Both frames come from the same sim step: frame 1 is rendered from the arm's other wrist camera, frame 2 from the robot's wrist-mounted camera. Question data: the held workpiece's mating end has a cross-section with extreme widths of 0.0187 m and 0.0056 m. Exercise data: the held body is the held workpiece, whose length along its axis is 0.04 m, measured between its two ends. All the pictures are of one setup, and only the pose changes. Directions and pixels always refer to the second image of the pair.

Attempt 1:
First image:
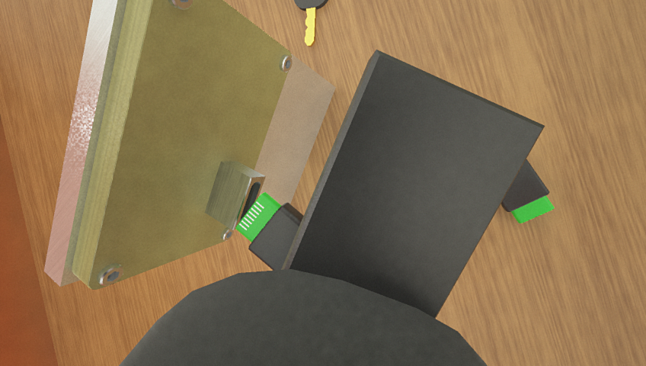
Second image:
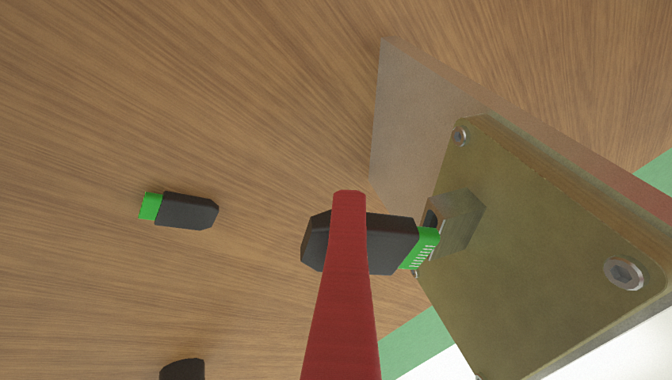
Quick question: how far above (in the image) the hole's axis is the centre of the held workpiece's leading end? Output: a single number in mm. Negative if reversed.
-5.5
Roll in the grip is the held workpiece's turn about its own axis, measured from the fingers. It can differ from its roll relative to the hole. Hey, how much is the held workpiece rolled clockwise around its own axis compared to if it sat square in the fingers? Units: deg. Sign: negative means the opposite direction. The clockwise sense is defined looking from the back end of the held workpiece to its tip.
-1
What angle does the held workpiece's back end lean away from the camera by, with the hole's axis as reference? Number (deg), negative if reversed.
-9
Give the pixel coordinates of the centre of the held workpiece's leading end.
(424, 249)
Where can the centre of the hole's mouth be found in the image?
(427, 231)

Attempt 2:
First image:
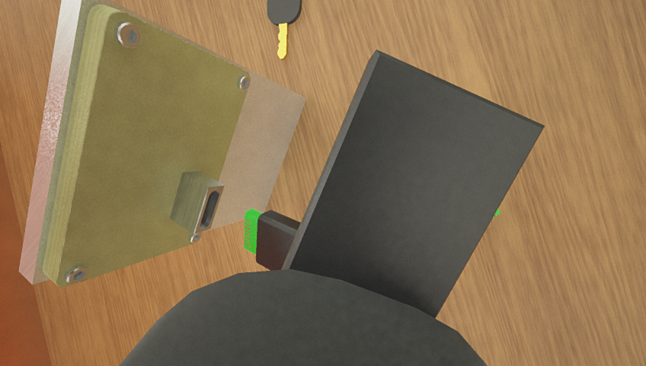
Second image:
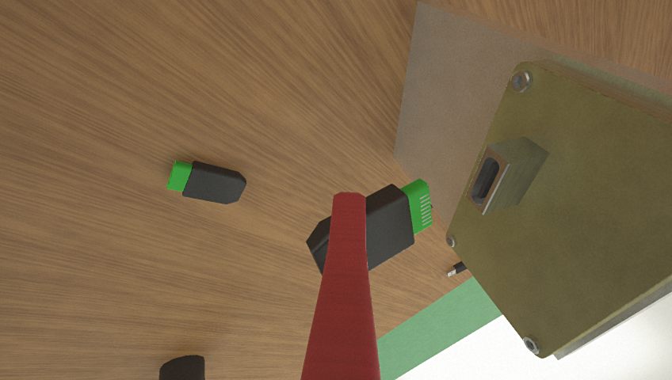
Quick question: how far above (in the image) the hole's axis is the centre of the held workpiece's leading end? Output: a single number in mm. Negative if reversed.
-1.3
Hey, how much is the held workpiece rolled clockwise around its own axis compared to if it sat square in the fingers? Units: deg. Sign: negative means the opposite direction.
-14
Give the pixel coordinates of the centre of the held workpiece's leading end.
(425, 202)
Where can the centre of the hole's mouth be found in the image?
(484, 182)

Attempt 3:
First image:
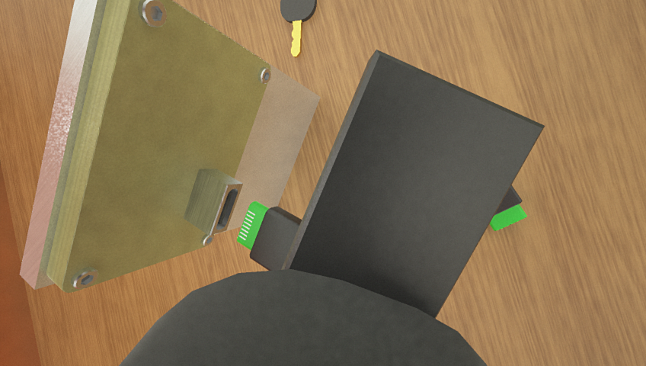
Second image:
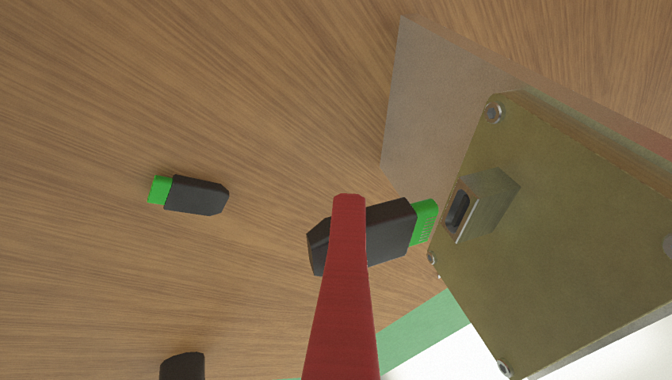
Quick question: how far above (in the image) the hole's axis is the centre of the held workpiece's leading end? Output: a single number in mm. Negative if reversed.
0.0
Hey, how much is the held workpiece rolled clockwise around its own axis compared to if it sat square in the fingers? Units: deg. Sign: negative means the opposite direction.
0
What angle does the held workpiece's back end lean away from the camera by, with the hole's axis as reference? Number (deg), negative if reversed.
0
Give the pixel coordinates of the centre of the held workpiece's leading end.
(428, 220)
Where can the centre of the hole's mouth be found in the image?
(456, 212)
